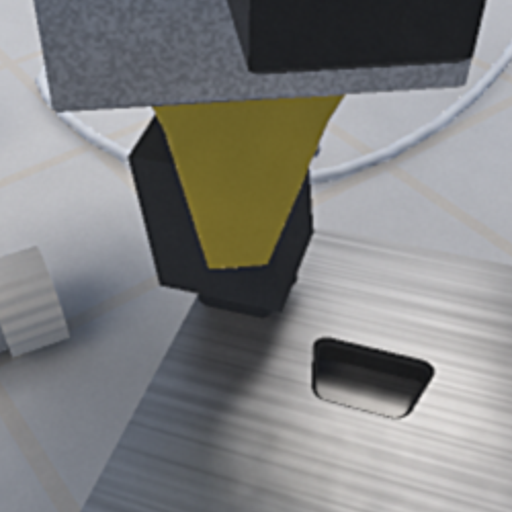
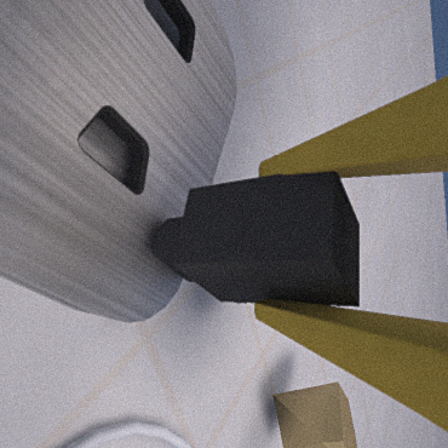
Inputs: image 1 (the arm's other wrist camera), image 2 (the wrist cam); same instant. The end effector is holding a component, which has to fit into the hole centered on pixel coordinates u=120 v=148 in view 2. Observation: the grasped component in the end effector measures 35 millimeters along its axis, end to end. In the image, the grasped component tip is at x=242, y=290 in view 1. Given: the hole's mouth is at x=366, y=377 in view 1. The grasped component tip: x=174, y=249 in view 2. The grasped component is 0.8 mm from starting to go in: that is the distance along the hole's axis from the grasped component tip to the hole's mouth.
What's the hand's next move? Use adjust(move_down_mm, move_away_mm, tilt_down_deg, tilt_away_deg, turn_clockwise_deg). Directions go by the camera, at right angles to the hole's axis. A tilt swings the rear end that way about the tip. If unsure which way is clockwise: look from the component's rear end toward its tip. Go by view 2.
adjust(-23.1, -13.4, 3, -5, 0)
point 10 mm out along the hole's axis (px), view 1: x=372, y=335
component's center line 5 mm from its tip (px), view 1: x=239, y=270
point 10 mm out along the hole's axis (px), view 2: x=157, y=138
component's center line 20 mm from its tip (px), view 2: x=260, y=244
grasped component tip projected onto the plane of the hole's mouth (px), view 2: x=172, y=249
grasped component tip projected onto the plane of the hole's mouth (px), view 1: x=243, y=293
